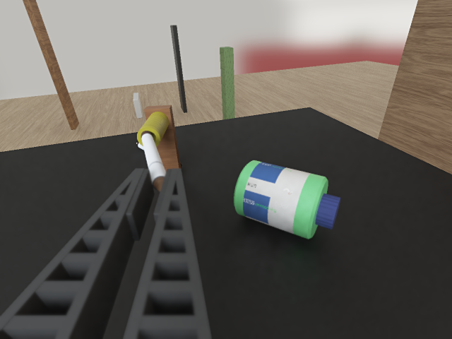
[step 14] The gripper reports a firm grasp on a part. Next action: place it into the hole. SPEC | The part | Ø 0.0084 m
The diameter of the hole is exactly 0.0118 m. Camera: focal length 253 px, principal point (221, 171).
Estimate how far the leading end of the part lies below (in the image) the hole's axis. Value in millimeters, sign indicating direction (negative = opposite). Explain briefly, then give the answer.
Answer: Leading end at (146, 135), hole at (148, 138)
Gap along the axis ≈ 2.9 mm
Pushed straight in, it lands at (147, 134)
Its miss has a component of 4.2 px toward the top of the picture
Scale that way ≈ 1.12 px/mm
Offset = 4.2 / 1.12 = 3.8 mm
Final answer: -3.8
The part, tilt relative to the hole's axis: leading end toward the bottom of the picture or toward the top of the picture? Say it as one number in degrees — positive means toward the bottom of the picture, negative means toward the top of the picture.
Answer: 7
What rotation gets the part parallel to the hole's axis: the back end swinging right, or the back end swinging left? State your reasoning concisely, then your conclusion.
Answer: Leading end at (146, 135)
50 mm back along its center line: (152, 154)
If it were straight, that would be at (126, 165)
The difference has a component of 25.5 px right
At about 1.52 px/mm, that's 25.5 / 1.52 = 16.8 mm
Its back end leans asin(16.8 / 50) = 20° that way, so its leading end points left
Final answer: left
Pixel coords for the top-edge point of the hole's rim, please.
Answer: (147, 131)
